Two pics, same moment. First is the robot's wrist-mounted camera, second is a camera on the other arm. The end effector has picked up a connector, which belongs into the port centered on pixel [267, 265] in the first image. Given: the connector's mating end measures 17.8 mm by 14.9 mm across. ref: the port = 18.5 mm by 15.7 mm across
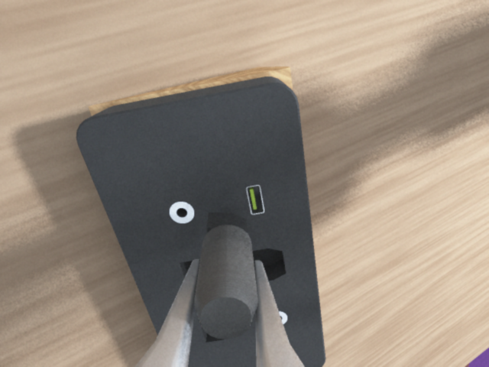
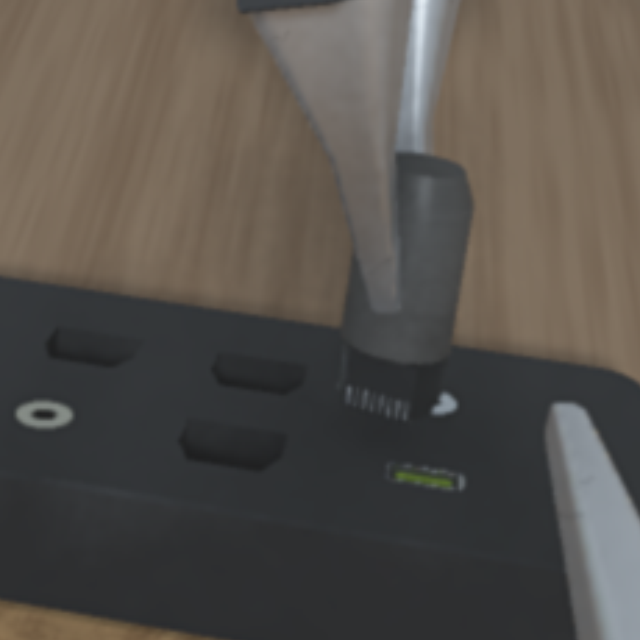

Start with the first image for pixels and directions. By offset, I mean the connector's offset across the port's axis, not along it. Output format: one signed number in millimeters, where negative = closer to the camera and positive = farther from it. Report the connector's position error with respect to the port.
-24.1

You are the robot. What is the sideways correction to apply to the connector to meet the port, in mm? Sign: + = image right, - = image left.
+16.5 mm

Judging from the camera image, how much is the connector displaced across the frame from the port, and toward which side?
16.5 mm toward the left

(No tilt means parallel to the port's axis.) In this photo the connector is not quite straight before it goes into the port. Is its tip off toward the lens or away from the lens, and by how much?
Away from the lens, 2°

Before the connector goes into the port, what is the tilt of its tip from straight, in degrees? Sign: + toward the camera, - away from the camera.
-2°

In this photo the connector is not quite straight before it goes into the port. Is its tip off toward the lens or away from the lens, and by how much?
Away from the lens, 2°

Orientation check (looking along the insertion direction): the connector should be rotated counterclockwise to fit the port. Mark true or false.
True

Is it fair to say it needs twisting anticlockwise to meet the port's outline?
Yes
